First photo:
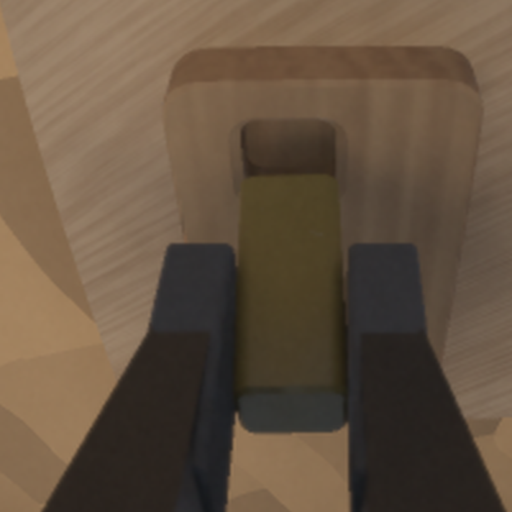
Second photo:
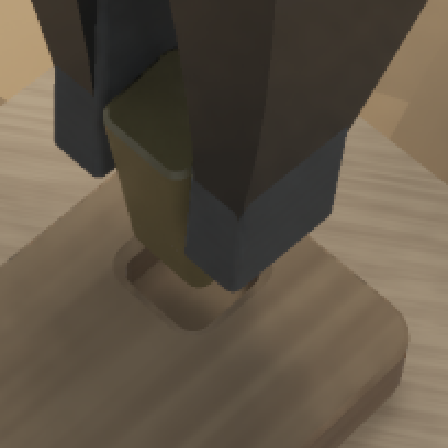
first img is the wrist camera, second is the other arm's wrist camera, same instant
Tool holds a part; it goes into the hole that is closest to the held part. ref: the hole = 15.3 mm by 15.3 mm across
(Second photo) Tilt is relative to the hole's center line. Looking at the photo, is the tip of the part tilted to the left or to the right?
To the right.

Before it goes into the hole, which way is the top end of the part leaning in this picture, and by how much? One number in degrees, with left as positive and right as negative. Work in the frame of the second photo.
5.4°

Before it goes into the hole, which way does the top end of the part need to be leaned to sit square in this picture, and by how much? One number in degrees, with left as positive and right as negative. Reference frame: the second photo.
-5.4°

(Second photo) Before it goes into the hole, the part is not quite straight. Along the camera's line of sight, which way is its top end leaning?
Toward the camera

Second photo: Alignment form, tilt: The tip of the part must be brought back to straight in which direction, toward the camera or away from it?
The tip must be brought back 7.7° toward the camera.

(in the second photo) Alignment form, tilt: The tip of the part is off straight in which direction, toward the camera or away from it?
The tip is off straight by 7.7° away from the camera.

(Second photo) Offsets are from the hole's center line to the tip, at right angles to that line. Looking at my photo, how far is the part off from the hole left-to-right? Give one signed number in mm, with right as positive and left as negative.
+1 mm

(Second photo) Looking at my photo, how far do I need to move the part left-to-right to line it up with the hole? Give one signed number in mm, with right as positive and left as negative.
-1 mm
